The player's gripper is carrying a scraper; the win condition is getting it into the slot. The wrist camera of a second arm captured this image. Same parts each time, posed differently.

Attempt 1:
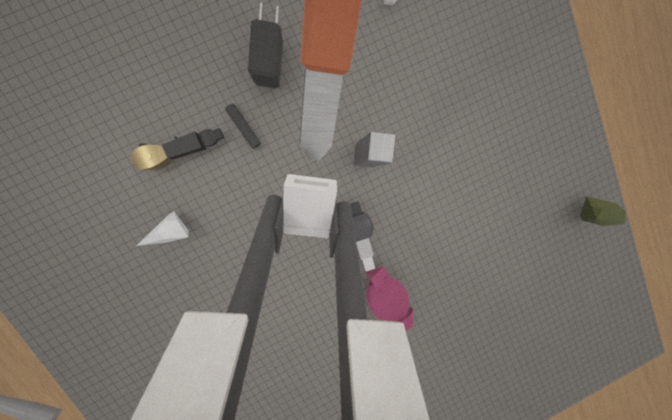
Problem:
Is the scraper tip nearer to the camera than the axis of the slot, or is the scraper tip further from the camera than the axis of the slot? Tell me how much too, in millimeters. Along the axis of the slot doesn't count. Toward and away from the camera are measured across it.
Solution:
4.9 mm further
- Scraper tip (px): (314, 159)
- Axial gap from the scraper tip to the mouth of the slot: 11.1 mm

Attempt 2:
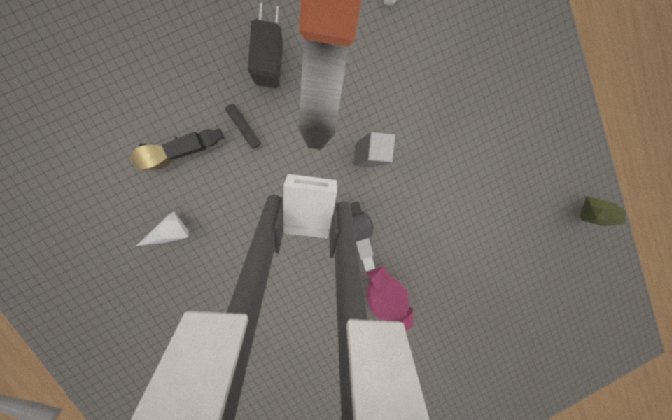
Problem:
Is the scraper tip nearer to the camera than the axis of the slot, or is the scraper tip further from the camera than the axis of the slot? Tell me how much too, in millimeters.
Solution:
4.3 mm nearer
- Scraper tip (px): (314, 148)
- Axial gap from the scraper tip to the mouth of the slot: 20.6 mm

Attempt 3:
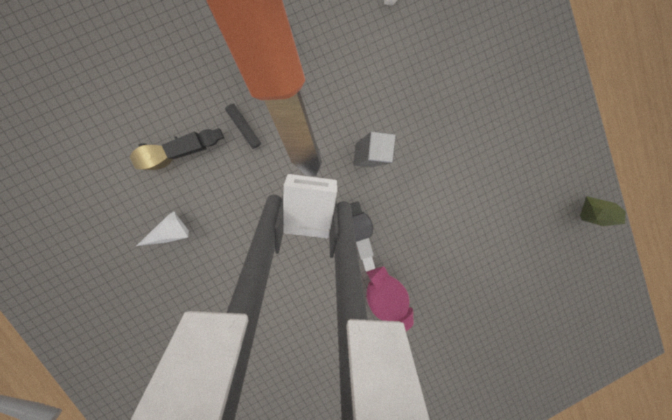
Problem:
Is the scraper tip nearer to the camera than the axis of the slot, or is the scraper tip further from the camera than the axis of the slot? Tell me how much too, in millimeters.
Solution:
5.0 mm nearer
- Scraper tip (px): (311, 175)
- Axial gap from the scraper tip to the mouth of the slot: 7.1 mm

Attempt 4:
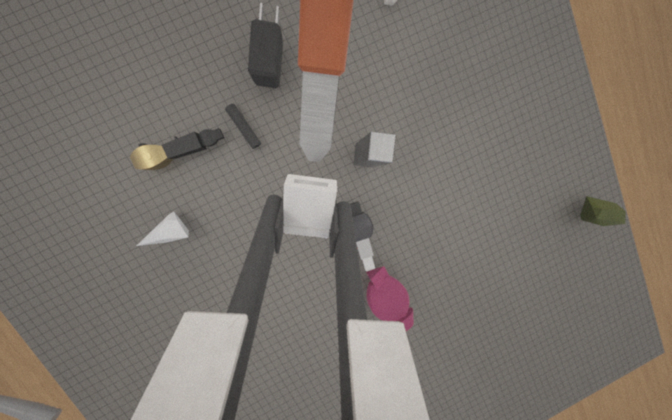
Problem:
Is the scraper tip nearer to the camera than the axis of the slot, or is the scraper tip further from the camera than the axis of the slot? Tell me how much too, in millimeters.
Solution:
6.2 mm further
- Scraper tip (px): (314, 161)
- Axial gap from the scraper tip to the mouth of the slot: 9.8 mm

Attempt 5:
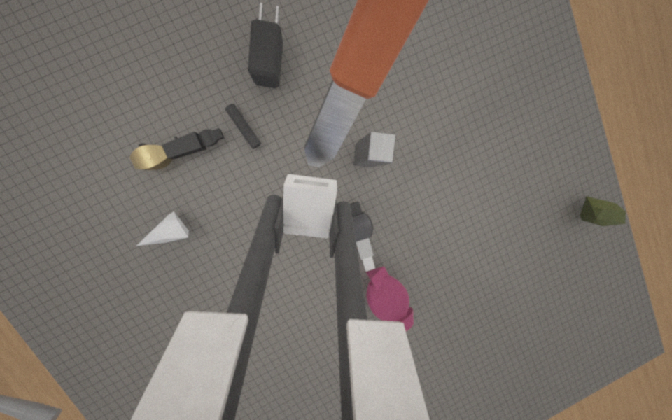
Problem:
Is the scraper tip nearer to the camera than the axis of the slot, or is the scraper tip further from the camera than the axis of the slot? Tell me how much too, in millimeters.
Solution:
1.9 mm further
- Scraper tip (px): (313, 165)
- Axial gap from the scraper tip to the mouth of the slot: 9.3 mm
